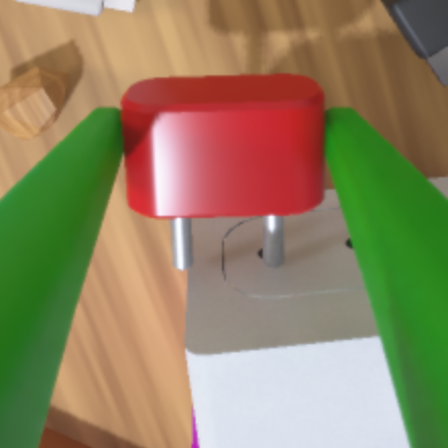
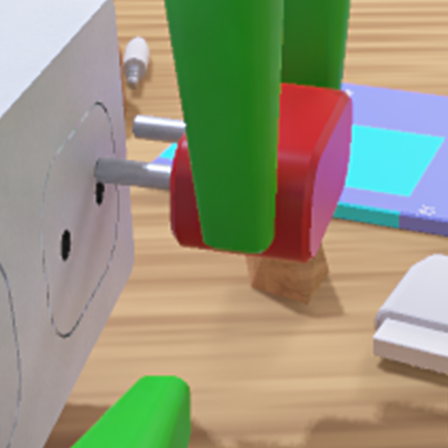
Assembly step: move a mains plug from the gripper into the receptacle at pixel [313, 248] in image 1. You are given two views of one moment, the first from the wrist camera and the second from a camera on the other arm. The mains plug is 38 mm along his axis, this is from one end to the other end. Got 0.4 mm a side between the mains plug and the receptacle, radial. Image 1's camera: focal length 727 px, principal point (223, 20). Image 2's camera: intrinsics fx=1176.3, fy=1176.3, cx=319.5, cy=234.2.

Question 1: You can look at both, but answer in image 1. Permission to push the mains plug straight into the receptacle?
No. Swing the mains plug's rear end 5° left and 2° toward the camera, pivoting on its tip. Move the mains plug 18.2 mm right and 4.7 mm away from the camera. Then push it straight in.
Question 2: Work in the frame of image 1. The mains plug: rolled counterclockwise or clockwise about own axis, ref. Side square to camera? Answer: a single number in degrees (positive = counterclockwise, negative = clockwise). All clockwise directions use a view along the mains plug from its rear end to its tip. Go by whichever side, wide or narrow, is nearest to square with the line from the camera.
-1
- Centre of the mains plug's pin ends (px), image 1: (228, 264)
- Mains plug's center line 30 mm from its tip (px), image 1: (223, 128)
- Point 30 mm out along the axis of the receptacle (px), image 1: (301, 118)
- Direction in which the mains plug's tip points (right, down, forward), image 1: [0.03, 0.98, 0.22]
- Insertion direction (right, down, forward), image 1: [0.11, 0.96, 0.25]
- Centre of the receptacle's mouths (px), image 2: (83, 216)
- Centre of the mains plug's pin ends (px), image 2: (117, 147)
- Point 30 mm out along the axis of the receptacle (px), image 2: (264, 228)
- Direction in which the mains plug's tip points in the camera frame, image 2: [-0.98, -0.13, 0.15]
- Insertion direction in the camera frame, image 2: [-0.99, -0.06, 0.10]
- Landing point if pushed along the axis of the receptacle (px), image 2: (111, 146)
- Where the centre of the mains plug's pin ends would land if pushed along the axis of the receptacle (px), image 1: (228, 268)
